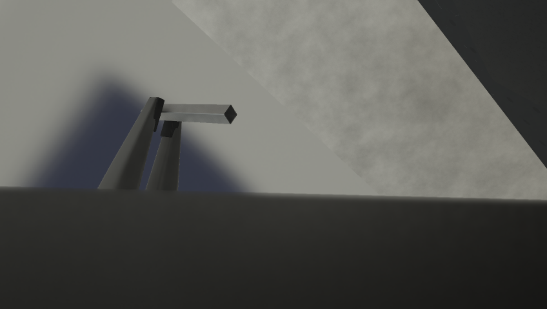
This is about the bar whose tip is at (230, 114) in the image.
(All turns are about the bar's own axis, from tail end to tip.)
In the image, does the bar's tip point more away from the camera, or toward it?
toward
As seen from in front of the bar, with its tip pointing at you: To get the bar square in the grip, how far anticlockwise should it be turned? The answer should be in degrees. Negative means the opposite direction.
26
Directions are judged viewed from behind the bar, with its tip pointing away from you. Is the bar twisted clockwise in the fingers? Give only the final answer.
no
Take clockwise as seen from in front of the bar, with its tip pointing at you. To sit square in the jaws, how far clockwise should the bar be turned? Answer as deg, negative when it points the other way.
-26
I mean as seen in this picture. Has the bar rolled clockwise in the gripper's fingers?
yes
